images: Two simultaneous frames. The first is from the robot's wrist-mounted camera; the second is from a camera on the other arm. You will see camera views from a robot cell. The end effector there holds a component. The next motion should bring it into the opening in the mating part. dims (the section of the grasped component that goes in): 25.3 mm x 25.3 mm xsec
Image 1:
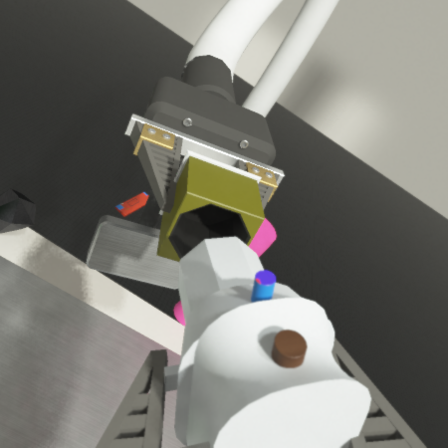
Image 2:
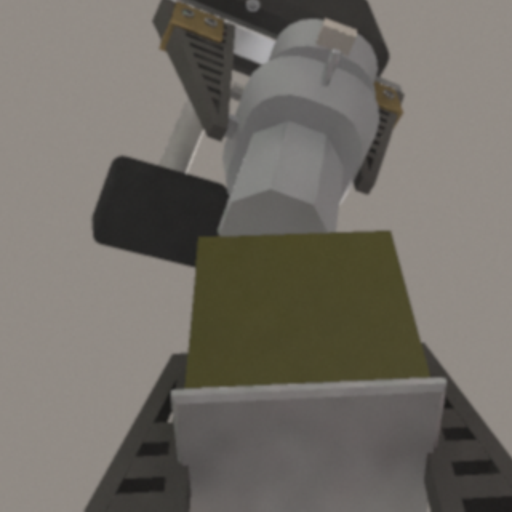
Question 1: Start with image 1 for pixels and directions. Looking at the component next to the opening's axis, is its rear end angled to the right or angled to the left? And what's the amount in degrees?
11 degrees right
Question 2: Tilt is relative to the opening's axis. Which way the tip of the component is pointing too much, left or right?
It points too much to the left.
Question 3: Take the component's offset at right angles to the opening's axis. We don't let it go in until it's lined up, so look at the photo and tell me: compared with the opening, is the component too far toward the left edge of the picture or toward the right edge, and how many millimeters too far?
Toward the right edge, 2.2 mm
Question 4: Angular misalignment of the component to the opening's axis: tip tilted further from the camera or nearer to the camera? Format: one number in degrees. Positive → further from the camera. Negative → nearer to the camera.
-2
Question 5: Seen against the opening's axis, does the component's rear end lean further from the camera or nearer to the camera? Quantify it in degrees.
2 degrees further
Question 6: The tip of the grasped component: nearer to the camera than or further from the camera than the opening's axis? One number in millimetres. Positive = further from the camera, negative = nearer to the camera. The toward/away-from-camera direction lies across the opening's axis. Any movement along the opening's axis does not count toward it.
-11.1
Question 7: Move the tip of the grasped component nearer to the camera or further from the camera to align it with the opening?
further
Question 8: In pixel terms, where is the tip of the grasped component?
[216, 266]
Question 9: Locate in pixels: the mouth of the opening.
[210, 237]
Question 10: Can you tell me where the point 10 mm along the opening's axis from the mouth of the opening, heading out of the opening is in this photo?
[210, 254]
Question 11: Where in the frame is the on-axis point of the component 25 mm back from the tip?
[236, 329]
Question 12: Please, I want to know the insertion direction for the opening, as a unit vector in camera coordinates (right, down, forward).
[-0.07, -0.45, 0.89]
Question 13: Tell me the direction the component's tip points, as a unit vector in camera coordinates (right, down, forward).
[-0.27, -0.47, 0.84]
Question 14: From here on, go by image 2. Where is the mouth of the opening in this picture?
[294, 302]
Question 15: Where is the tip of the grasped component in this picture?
[274, 236]
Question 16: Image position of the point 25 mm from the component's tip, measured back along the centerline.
[290, 173]
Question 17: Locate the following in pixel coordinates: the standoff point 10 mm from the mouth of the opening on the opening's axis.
[291, 261]
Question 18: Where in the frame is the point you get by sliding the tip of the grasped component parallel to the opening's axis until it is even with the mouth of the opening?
[280, 344]
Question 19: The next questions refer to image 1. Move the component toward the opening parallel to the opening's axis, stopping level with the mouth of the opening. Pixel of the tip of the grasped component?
[215, 214]
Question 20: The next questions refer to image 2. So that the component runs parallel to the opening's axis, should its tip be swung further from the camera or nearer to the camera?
further
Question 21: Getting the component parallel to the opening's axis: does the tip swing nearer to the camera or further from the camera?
further
